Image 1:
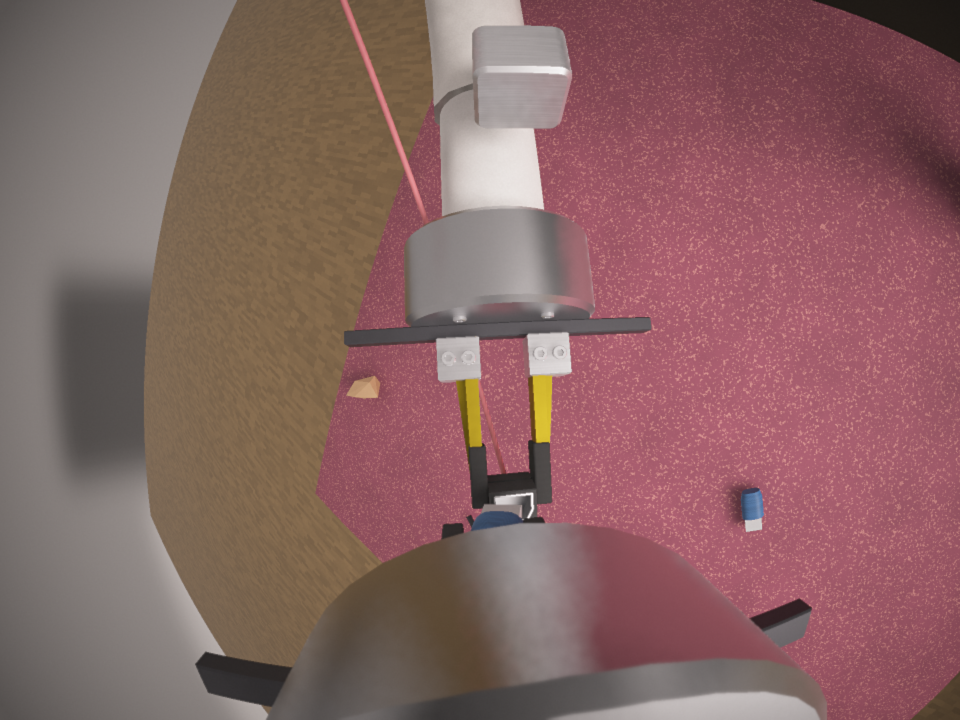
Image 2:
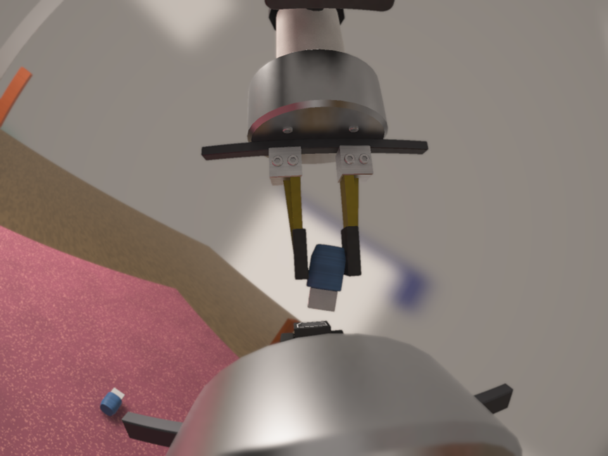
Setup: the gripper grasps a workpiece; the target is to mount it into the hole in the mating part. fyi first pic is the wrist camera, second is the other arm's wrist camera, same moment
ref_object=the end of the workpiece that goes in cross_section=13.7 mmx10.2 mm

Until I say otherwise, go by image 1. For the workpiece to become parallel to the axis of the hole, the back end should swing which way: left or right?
Right

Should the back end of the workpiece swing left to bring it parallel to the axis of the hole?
No

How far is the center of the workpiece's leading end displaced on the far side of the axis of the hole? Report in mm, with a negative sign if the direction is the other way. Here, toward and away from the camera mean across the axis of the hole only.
-1.5
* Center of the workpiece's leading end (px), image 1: (503, 516)
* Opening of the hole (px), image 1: (514, 508)
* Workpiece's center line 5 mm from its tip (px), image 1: (501, 522)
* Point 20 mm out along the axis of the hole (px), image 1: (520, 530)
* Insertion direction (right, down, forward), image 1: [-0.04, -0.06, 1.00]
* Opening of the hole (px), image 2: (311, 324)
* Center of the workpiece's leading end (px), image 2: (320, 309)
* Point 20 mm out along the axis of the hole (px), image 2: (309, 286)
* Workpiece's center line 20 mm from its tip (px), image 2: (326, 271)
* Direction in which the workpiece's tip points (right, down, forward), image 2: [-0.16, 0.96, -0.21]
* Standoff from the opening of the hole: 7.8 mm
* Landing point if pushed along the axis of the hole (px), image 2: (320, 323)
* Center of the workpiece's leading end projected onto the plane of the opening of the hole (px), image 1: (501, 508)
